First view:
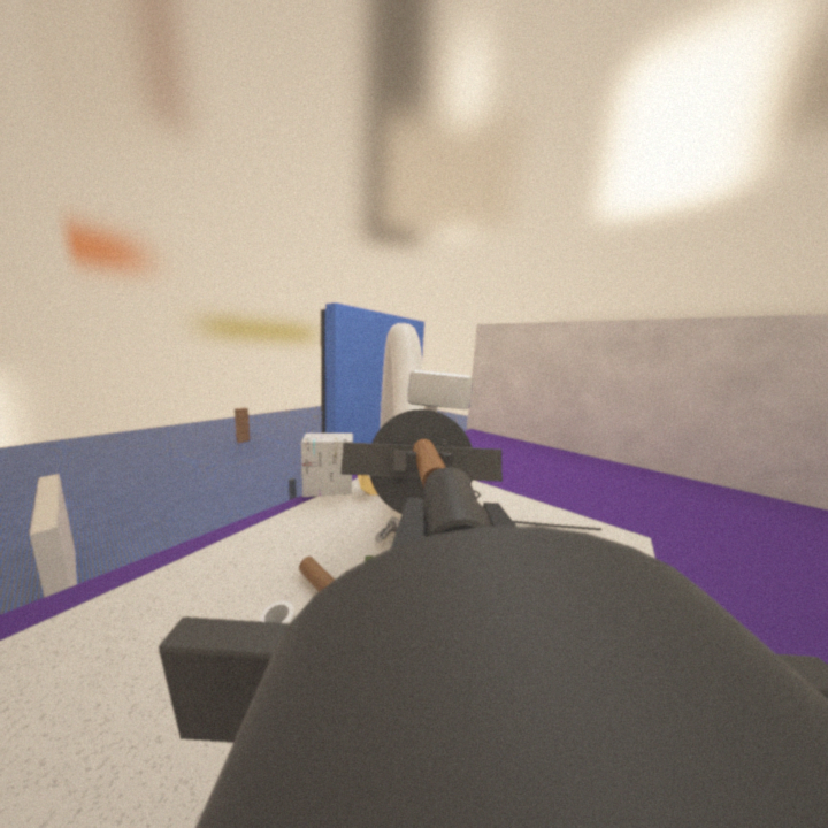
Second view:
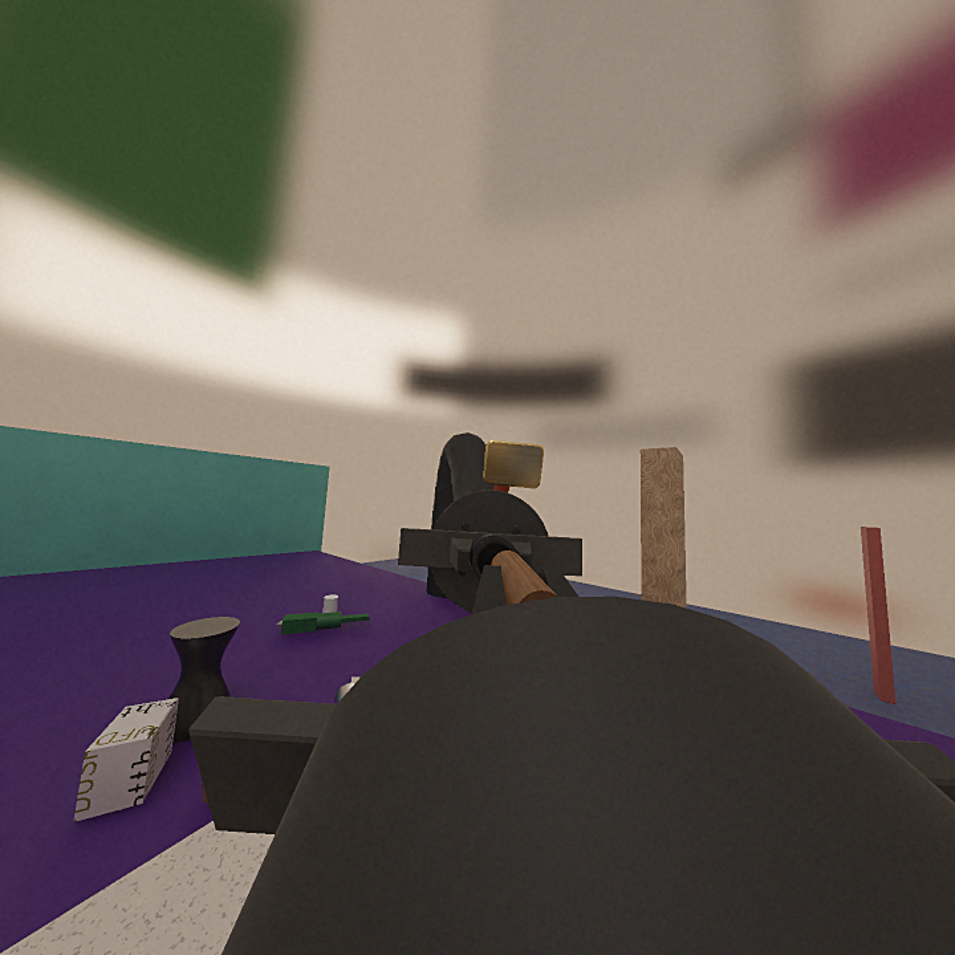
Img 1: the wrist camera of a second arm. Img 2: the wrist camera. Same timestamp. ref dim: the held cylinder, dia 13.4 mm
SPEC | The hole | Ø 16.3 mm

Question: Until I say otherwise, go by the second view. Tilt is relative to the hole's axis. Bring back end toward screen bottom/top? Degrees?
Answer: Toward screen top, 7°
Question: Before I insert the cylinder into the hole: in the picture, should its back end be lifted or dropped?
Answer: Lifted
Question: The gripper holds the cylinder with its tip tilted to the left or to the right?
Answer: The tip is tilted to the left.
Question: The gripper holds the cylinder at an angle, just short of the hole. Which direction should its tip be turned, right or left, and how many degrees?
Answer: Right, 5 degrees
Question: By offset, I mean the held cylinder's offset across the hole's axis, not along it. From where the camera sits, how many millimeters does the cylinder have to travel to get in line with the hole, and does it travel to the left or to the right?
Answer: 4.2 mm, to the left
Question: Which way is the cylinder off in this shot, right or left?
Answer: It's off to the right.
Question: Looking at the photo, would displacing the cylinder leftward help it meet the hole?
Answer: Yes
